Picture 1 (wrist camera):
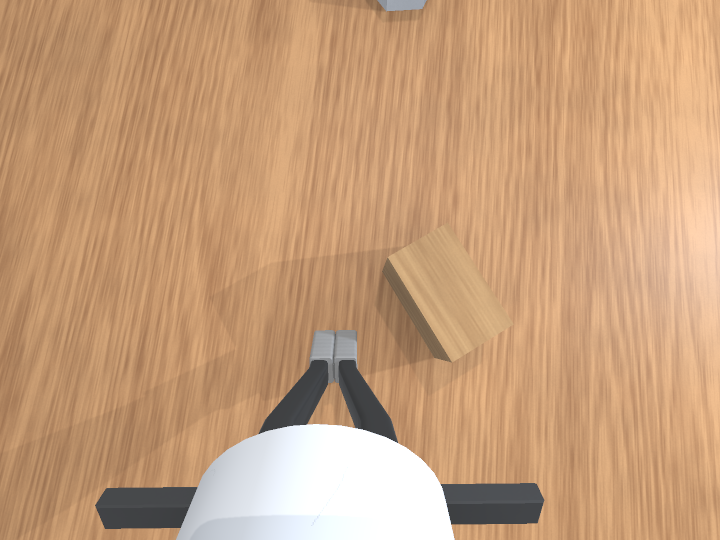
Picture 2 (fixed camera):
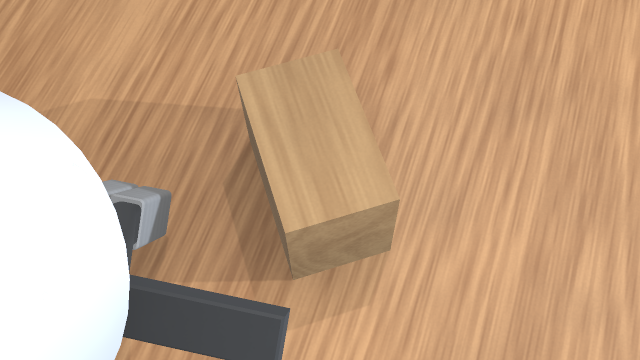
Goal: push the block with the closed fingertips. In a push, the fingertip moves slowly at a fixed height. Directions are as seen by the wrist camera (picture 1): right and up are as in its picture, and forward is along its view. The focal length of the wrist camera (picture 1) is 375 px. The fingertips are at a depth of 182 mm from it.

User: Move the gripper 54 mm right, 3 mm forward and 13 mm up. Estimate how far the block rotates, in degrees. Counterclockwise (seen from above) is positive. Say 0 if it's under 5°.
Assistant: 38

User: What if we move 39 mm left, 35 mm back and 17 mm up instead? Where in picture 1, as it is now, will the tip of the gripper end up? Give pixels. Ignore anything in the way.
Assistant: (231, 316)

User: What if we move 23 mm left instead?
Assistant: (288, 342)
